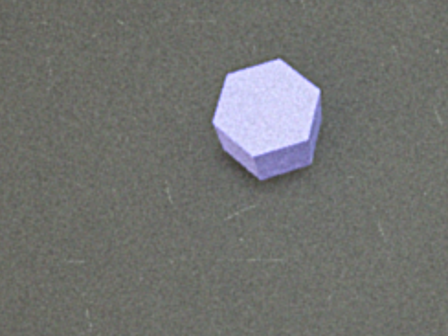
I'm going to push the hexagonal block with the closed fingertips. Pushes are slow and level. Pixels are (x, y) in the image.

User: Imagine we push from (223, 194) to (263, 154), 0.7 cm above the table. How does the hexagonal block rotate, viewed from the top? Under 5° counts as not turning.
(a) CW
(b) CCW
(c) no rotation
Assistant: b
